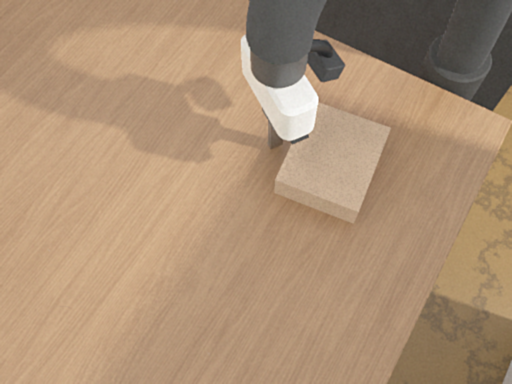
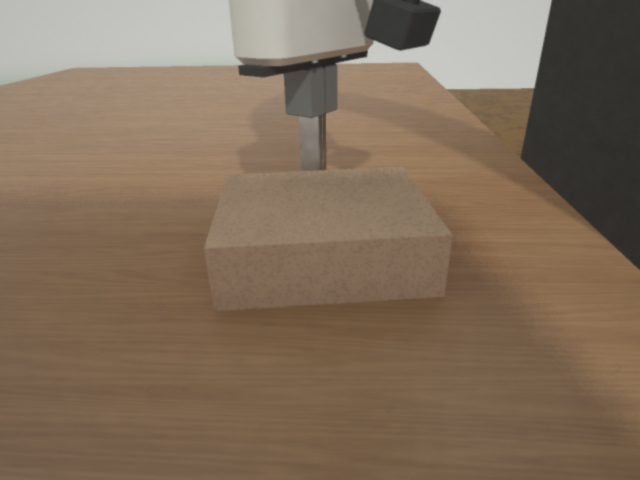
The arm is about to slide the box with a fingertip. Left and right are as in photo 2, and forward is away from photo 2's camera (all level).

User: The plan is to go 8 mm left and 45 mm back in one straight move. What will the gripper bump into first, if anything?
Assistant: The box
